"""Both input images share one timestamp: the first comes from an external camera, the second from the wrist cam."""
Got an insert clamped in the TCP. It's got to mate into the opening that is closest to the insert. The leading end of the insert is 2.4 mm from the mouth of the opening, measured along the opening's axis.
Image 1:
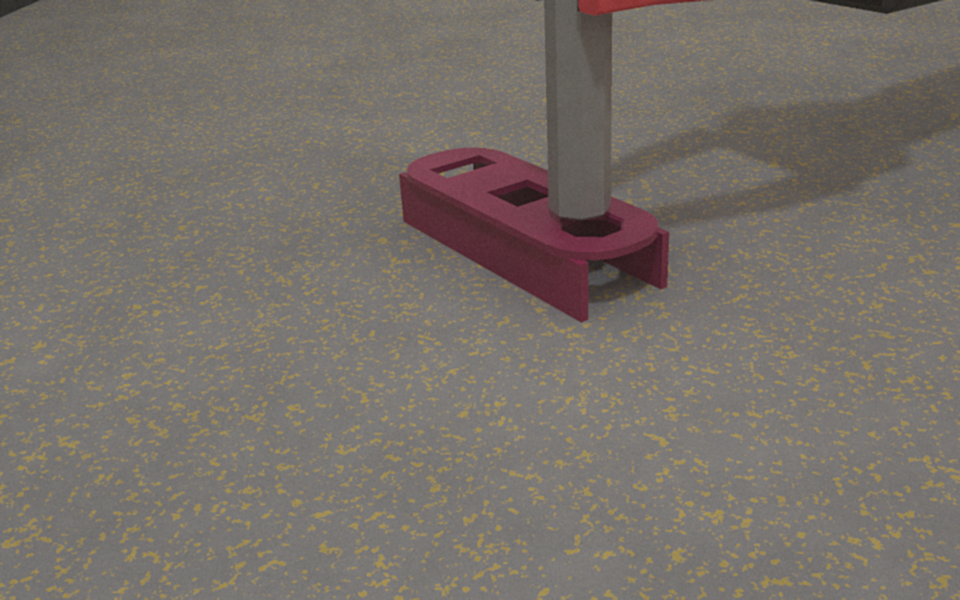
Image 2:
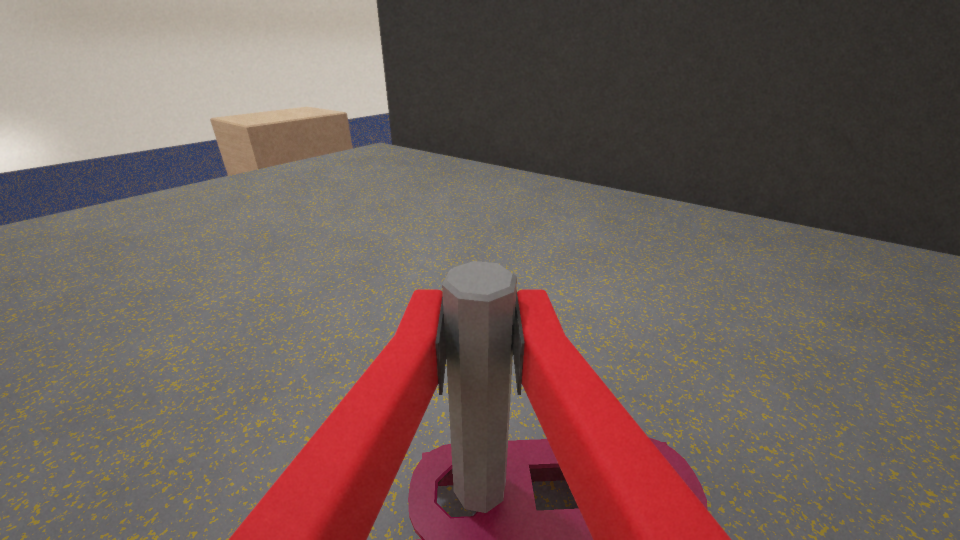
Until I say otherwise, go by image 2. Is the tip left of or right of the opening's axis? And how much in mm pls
right, 7.1 mm
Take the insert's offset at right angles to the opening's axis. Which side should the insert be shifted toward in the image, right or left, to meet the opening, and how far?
Left, 7.1 mm
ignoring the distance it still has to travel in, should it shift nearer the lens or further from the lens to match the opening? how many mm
further from the lens, 1.0 mm
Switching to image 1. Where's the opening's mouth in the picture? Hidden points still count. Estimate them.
(591, 223)
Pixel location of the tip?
(579, 209)
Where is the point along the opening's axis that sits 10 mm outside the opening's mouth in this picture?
(591, 195)
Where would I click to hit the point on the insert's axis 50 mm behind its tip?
(578, 59)
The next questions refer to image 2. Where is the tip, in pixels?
(480, 488)
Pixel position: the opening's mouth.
(461, 489)
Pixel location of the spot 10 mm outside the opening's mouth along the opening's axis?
(461, 474)
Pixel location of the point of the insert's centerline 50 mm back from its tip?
(480, 396)
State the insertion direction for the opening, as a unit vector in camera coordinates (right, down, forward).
[0.00, 0.87, 0.50]
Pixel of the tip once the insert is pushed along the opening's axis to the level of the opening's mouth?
(480, 491)
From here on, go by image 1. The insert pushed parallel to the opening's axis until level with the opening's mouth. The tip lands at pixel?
(579, 216)
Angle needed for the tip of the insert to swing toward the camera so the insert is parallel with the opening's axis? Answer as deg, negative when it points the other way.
0
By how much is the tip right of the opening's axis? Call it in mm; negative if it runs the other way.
-3.8
